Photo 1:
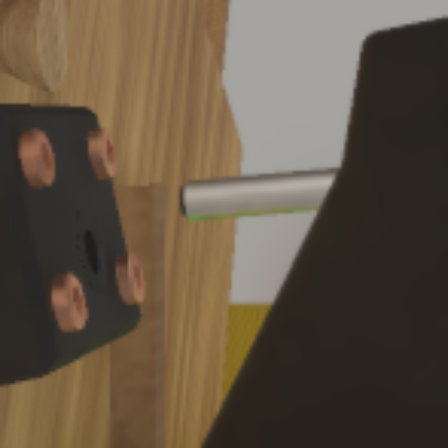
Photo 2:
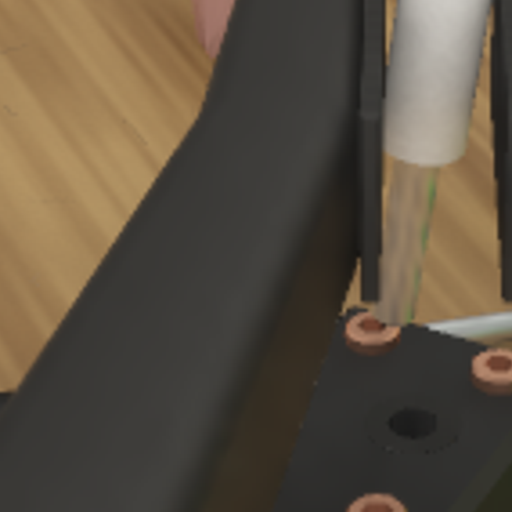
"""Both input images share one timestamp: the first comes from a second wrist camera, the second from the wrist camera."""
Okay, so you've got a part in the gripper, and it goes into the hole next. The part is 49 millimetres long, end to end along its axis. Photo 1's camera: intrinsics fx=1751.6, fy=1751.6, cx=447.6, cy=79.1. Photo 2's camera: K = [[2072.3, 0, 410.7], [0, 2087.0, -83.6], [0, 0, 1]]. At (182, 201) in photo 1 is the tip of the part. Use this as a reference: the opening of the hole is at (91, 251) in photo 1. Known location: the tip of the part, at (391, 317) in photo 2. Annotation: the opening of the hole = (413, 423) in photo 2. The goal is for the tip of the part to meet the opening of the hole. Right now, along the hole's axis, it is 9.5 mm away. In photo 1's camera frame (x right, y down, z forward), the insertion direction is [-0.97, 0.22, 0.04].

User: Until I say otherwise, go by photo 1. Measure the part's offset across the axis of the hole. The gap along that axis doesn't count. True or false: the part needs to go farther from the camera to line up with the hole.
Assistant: False

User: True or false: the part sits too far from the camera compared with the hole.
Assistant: True

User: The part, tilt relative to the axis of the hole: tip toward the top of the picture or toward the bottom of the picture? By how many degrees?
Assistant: up, 8°
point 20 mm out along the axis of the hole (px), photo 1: (291, 205)
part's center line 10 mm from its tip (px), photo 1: (284, 192)
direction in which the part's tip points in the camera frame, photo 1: [-1.00, 0.09, 0.02]
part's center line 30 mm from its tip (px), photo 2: (442, 14)
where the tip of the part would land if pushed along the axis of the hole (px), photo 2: (391, 409)
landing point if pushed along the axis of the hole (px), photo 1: (87, 223)

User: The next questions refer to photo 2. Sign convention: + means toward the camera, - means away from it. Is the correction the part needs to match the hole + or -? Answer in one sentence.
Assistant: The correction is +.

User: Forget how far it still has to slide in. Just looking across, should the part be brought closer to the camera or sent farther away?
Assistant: closer
